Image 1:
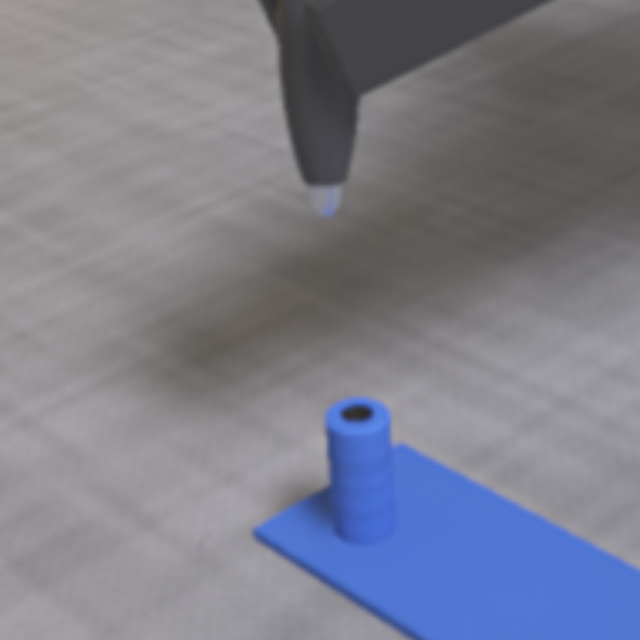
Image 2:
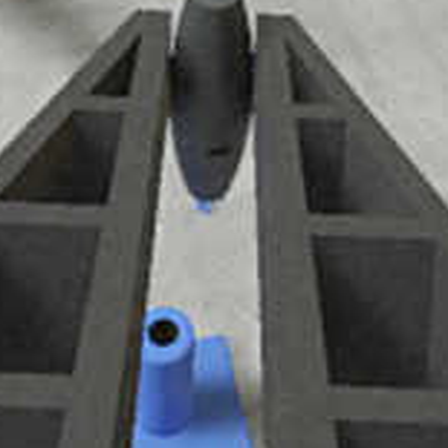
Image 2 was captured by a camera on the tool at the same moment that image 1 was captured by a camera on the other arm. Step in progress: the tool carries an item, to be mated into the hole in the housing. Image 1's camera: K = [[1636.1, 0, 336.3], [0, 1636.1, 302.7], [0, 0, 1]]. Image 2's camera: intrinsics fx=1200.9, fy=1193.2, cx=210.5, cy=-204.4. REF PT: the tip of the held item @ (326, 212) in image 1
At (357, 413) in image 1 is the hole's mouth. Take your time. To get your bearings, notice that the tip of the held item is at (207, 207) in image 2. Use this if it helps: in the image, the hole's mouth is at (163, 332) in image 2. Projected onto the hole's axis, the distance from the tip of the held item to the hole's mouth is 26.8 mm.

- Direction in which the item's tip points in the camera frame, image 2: [-0.03, 0.83, 0.55]
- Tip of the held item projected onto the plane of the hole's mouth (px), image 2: (205, 337)
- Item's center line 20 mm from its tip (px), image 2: (211, 98)
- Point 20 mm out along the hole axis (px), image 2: (161, 237)
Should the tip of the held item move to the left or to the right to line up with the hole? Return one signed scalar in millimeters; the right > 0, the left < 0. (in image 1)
2
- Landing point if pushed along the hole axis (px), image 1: (339, 392)
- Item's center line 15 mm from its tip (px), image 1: (321, 100)
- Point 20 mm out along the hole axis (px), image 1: (348, 279)
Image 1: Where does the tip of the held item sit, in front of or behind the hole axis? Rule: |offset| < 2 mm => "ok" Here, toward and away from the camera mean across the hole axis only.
Behind
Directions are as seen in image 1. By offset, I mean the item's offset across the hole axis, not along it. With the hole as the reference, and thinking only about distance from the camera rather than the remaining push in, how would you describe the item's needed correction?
Closer to the camera
